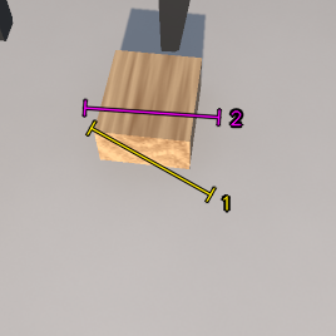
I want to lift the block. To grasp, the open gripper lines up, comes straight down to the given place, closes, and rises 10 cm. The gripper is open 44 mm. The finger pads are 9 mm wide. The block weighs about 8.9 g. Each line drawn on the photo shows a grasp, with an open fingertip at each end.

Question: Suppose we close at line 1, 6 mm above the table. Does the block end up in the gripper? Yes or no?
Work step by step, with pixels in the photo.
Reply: Open fingertips: (91, 128) and (210, 194)
Way in: clear.
The fingers overlap it by 9 mm from their tips.
They meet a corner or a slope.
That's too steep for friction to hold.
Answer: No
